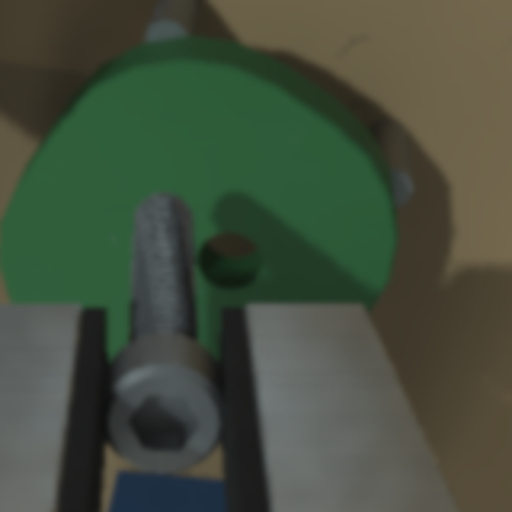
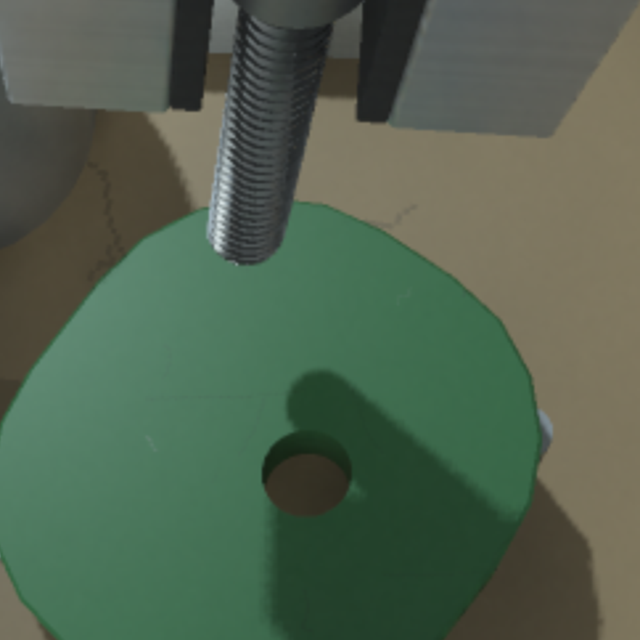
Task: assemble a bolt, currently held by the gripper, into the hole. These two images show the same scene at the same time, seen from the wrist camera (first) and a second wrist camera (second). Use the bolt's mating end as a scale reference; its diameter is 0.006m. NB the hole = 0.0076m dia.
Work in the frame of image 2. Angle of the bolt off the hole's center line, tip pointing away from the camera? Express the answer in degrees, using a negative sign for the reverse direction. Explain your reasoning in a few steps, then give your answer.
Tip at (245, 232)
20 mm back along its center line: (272, 89)
If it were straight, that would be at (233, 111)
The difference has a component of 19.2 px away from the camera
At about 14.55 px/mm, that's 19.2 / 14.55 = 1.3 mm
Its back end leans asin(1.3 / 20) = 4° that way, so its tip points towards the camera
Answer: -4

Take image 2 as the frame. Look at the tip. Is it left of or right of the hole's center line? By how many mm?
3.5 mm left

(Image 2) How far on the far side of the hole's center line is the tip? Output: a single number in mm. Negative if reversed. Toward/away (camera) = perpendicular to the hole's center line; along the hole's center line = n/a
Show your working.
Image 2: tip at (245, 232), hole at (306, 473)
Image 1: tip at (163, 218), hole at (229, 261)
Let g be the gap along the axis, d the offset away from image 2's camera, and s the offset to the right in image 2
s ≈ -3.5 mm
In image 2 it looks 18.5 mm out along the axis: 0.25 g + 0.97 d + 0.05 s = 18.5
In image 1 it looks -3.2 mm out along the axis: 0.49 g - 0.84 d - 0.22 s = -3.2
Solving: g = 17.3 mm, d = 14.8 mm
Answer: 14.8

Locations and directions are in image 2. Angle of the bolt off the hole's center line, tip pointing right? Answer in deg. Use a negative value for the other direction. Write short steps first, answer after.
Tip at (245, 232)
20 mm back along its center line: (272, 89)
If it were straight, that would be at (233, 111)
The difference has a component of 40.8 px right
At about 15.66 px/mm, that's 40.8 / 15.66 = 2.6 mm
Its back end leans asin(2.6 / 20) = 7° that way, so its tip points left
Answer: -7
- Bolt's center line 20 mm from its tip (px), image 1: (163, 306)
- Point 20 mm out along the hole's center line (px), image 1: (214, 355)
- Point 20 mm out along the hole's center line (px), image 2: (305, 405)
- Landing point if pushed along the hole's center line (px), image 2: (253, 310)
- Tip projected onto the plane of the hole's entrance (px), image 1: (182, 147)

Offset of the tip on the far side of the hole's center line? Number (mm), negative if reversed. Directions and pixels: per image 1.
-13.1

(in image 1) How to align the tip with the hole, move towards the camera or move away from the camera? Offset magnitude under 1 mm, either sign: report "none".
Away

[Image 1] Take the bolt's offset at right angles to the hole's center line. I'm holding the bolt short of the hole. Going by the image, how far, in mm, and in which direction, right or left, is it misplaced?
7.8 mm, left

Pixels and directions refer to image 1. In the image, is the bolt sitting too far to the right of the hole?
No
